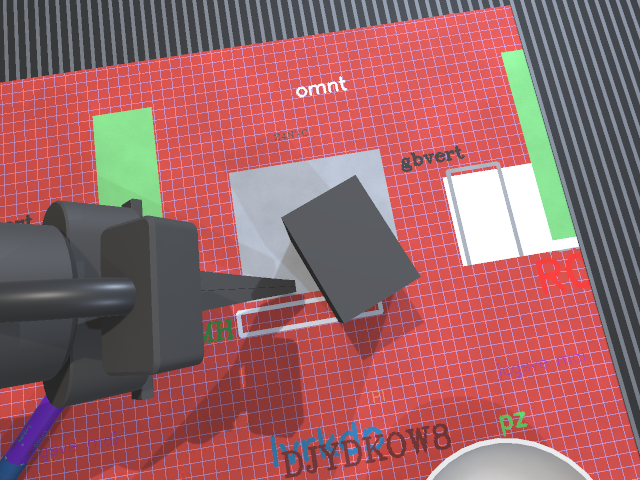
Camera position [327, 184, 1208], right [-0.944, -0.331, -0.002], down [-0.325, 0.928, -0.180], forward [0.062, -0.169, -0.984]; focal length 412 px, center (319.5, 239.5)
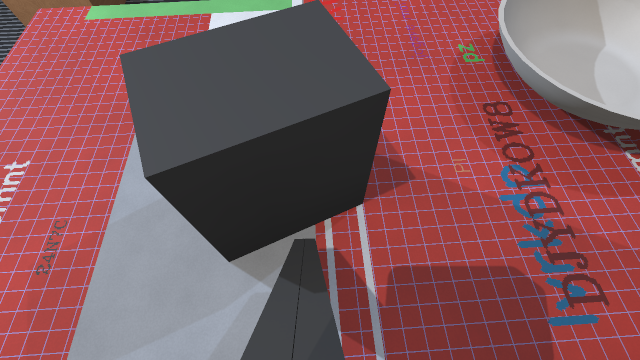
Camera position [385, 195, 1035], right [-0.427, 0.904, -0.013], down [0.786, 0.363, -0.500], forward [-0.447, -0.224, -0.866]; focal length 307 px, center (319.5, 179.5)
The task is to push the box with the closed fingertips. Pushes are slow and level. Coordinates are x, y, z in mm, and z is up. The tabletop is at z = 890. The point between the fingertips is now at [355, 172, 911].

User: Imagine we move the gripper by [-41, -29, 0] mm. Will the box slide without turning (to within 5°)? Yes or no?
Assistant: No

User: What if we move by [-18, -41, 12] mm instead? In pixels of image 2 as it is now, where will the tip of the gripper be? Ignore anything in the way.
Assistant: [237, 168]

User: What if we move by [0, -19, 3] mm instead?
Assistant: [264, 232]
